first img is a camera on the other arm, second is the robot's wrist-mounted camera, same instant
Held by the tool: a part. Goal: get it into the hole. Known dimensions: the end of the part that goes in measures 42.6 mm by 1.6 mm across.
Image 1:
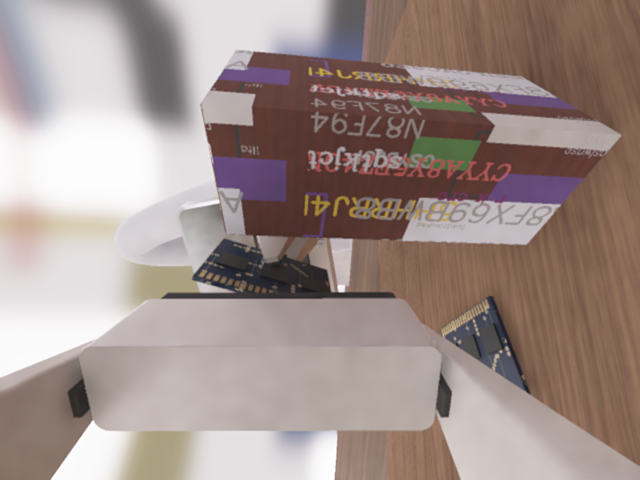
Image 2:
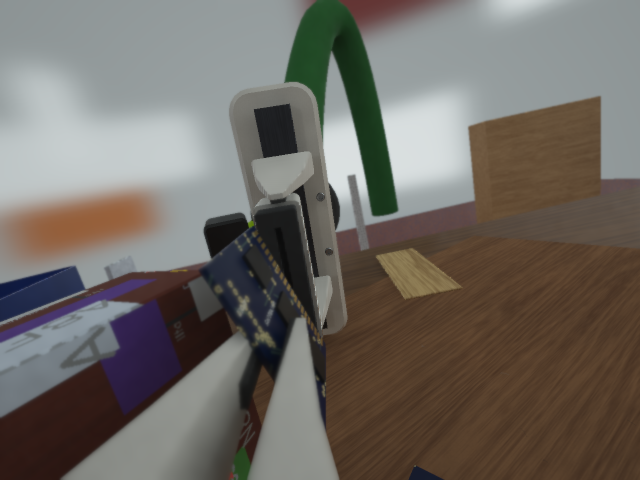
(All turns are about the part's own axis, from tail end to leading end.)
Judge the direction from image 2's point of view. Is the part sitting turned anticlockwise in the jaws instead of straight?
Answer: yes
